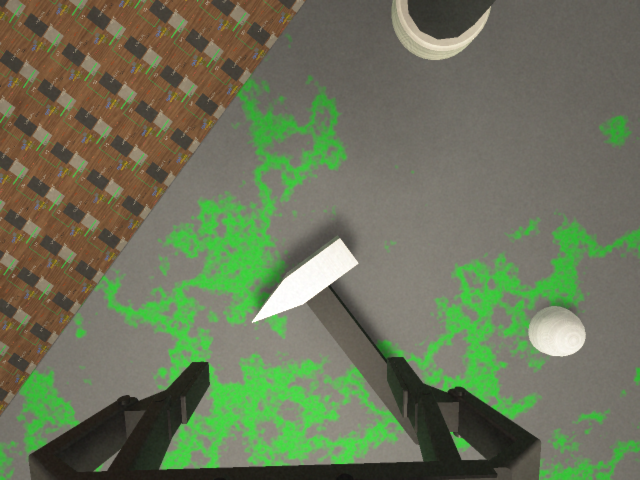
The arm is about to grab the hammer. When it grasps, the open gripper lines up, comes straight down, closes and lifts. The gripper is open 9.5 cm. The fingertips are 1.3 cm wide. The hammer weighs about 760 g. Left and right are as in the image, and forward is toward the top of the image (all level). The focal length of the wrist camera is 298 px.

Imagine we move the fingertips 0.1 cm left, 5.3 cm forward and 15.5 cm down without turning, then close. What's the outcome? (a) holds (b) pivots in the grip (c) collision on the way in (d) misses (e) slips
e

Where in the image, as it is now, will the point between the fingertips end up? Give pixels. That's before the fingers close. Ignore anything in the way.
[305, 241]

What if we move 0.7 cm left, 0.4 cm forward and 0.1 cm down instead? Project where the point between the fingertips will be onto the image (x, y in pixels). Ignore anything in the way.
[285, 361]

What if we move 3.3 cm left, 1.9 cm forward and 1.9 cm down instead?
[244, 323]

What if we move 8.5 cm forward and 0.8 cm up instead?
[296, 211]

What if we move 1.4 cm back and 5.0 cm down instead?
[302, 351]

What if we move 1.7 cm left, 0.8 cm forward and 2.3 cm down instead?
[272, 338]

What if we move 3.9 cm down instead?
[301, 339]

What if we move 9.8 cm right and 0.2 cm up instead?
[482, 370]

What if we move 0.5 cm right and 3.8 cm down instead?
[308, 339]
